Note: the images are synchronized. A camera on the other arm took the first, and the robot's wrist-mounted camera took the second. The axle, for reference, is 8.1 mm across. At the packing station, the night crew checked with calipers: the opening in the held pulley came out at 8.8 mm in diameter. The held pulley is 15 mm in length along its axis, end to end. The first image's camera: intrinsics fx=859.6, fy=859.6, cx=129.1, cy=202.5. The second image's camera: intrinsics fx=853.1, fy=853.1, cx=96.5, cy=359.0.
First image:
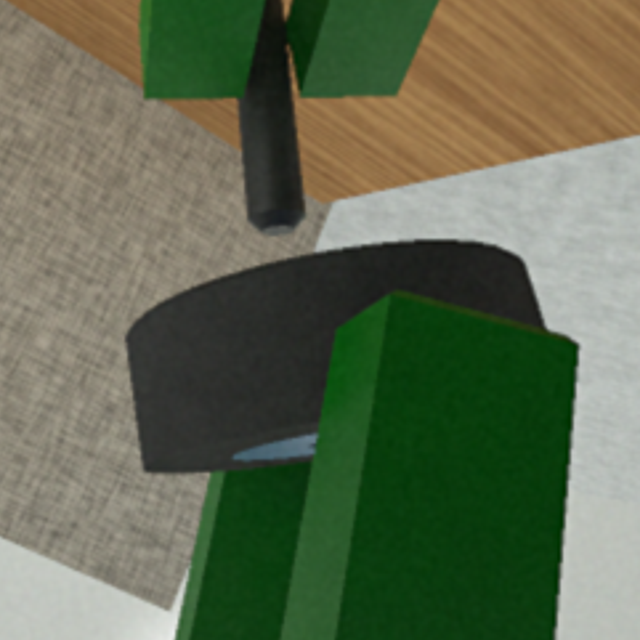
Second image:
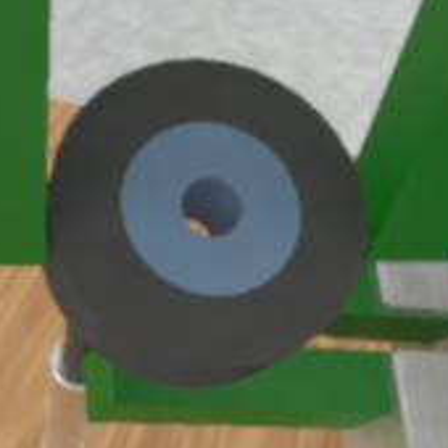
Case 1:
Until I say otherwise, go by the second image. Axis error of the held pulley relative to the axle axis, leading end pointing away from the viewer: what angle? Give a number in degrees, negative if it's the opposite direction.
+4

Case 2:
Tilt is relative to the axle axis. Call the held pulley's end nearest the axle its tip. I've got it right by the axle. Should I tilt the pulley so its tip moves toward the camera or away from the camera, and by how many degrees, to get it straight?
Tip toward the camera, 4°
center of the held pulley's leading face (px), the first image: (317, 307)
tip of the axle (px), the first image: (277, 231)
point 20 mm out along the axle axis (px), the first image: (292, 378)
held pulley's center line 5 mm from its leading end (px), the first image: (326, 348)
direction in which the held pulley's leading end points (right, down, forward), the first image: [-0.13, -0.92, 0.38]
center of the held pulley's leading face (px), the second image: (184, 245)
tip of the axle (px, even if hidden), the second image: (97, 276)
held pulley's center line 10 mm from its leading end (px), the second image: (201, 221)
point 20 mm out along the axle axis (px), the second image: (108, 222)
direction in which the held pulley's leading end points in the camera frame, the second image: [-0.15, 0.22, 0.97]
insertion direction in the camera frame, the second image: [-0.08, 0.31, 0.95]
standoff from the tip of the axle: 13.4 mm
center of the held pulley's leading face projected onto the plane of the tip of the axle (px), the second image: (171, 278)
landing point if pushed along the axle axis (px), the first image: (305, 200)
